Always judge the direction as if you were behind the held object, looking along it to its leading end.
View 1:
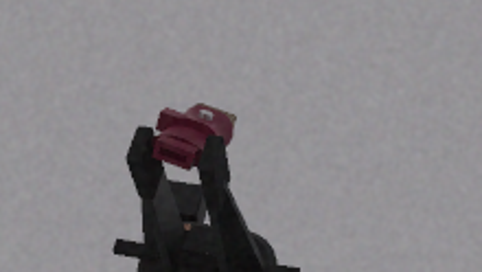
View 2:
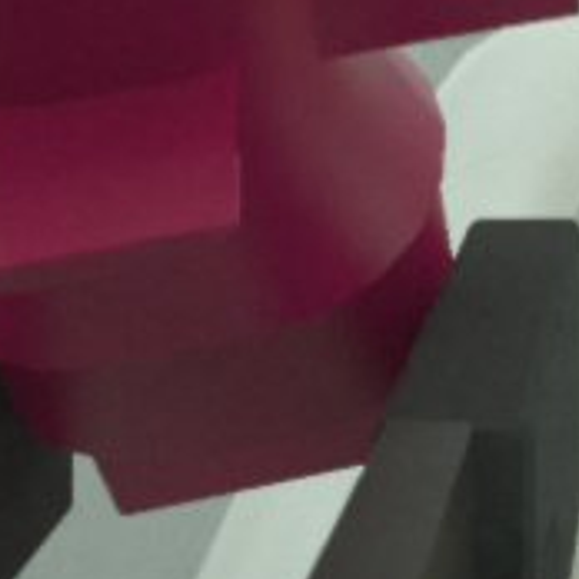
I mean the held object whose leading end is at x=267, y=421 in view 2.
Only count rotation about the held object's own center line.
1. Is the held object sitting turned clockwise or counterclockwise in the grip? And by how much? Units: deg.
counterclockwise, 13°

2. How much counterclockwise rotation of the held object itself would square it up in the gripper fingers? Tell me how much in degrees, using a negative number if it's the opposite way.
-13

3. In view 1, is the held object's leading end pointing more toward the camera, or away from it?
toward
